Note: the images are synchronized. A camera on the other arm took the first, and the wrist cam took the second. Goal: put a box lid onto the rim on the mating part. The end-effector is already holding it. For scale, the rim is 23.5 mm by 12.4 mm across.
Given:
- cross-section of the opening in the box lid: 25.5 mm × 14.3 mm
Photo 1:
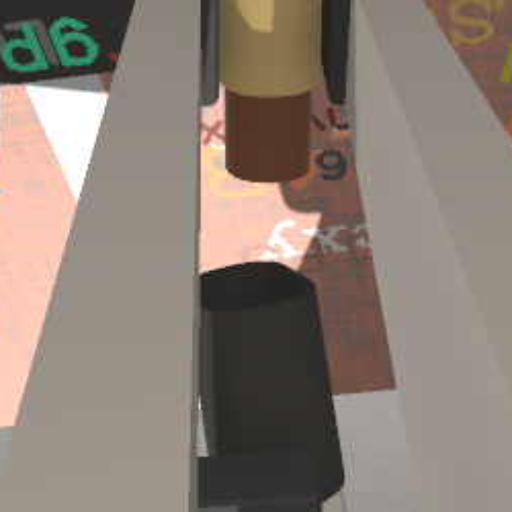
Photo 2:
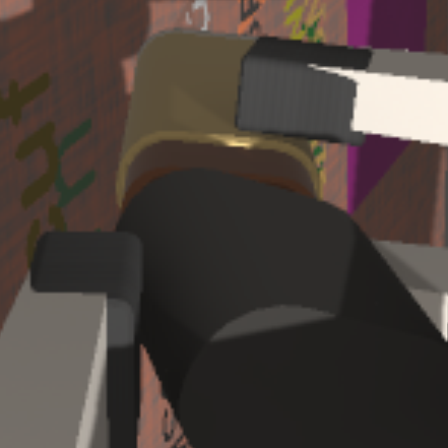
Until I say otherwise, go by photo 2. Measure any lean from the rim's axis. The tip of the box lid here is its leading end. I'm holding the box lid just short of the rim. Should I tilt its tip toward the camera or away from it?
Away from the camera.

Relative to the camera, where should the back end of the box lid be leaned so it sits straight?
Toward the camera

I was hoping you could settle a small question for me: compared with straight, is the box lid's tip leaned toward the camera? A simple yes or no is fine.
Yes

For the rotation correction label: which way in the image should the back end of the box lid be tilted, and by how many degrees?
Left, 14°

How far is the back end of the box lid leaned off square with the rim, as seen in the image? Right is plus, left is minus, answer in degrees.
14°

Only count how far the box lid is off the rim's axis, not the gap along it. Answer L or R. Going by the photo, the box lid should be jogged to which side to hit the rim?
L

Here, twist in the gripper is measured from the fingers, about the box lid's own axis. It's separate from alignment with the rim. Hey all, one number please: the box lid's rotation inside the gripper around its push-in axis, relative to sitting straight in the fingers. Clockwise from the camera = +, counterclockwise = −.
22°

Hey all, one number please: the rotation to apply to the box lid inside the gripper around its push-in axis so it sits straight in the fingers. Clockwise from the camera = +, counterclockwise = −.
-22°

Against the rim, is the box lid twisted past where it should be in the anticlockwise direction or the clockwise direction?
clockwise

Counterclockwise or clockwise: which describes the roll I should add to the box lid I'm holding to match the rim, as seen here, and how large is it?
Counterclockwise, 16°.

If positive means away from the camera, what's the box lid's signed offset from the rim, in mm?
-2.6 mm
